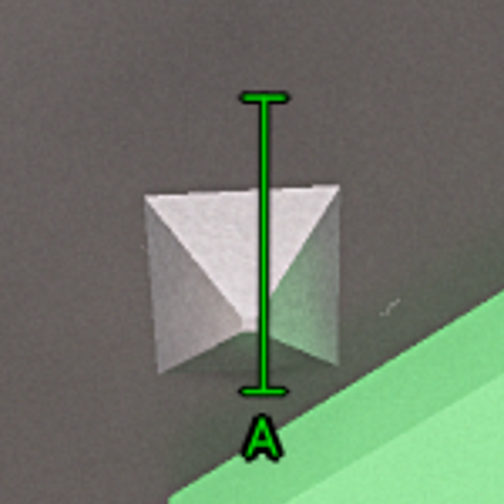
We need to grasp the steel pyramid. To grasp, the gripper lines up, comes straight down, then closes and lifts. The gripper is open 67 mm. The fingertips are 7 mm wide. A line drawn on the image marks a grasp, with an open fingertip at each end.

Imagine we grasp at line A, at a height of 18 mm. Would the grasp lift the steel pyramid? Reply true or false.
false
